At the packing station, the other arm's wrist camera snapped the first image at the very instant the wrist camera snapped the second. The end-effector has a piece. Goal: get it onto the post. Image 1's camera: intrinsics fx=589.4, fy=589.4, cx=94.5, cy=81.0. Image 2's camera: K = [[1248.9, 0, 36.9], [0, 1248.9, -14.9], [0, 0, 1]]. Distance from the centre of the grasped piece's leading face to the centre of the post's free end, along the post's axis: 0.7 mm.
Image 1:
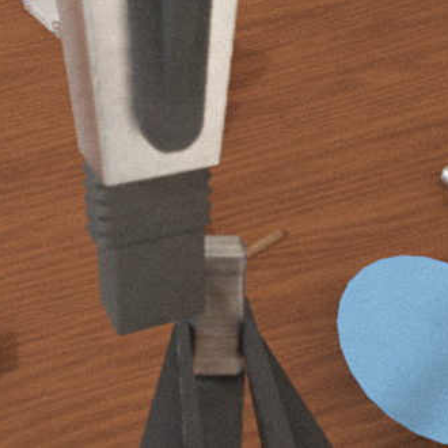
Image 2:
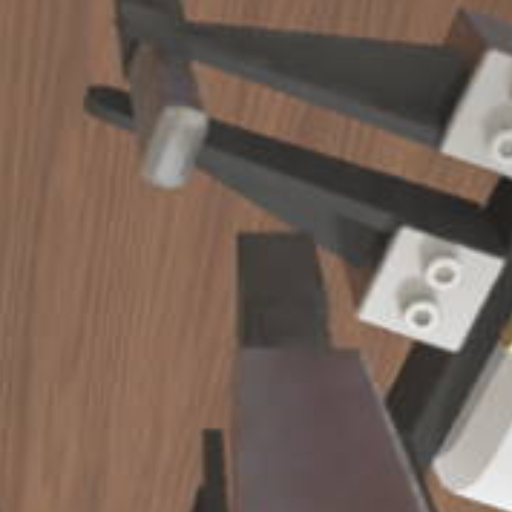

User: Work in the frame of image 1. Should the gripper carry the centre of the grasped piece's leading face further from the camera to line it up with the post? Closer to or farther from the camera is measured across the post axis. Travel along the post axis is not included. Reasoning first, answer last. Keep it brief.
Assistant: Image 1: leading end at (151, 306), post at (217, 240)
Image 2: leading end at (274, 282), post at (174, 153)
Let g be the gap along the axis, d the offset away from image 1's camera, and s the offset to the right in image 1
s ≈ -12.4 mm
In image 1 it looks -12.3 mm out along the axis: 0.8 g + 0.6 d + 0.04 s = -12.3
In image 2 it looks 19.8 mm out along the axis: 0.47 g - 0.5 d - 0.73 s = 19.8
Solving: g = 0.8 mm, d = -20.7 mm
So: yes
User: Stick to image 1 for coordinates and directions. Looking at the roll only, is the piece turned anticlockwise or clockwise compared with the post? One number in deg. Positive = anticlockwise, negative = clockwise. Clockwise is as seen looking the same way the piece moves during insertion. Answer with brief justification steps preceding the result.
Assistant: Across its leading end, its midline runs from (108, 318) to (192, 296)
Matched to the post, that would run from (105, 306) to (197, 306)
So it's rolled about 21° anticlockwise
So: +21
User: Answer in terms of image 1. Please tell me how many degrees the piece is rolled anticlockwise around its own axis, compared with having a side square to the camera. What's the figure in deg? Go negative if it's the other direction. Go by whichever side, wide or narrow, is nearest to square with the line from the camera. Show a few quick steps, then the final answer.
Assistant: Across its leading end, its midline runs from (108, 318) to (192, 296)
Square to the camera, that would run from (105, 306) to (197, 306)
So it's rolled about 21° anticlockwise
So: +21
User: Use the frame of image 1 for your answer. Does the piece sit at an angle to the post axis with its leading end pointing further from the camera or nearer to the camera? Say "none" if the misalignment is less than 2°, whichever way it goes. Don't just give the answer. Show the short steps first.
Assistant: Leading end at (151, 306)
30 mm back along its center line: (146, 151)
If it were straight, that would be at (147, 158)
The difference has a component of 6.9 px further from the camera
At about 3.07 px/mm, that's 6.9 / 3.07 = 2.2 mm
Its tail end leans asin(2.2 / 30) = 4° that way, so its leading end points nearer to the camera
So: nearer
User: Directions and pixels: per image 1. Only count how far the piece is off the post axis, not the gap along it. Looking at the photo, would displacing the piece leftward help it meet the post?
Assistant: No
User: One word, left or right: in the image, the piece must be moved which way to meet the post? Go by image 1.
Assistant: right
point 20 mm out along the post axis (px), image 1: (219, 155)
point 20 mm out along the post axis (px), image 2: (189, 231)
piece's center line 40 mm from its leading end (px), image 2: (306, 482)
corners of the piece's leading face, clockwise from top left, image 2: (235, 230), (314, 230), (311, 332), (235, 332)
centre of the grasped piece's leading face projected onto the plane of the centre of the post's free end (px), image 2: (273, 279)
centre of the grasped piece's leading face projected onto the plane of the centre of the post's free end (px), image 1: (151, 309)
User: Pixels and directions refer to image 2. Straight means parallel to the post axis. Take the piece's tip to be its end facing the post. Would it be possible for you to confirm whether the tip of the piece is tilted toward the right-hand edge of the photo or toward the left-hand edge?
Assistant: It is tilted toward the right-hand edge.
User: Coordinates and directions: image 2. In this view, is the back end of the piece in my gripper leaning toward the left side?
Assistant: Yes
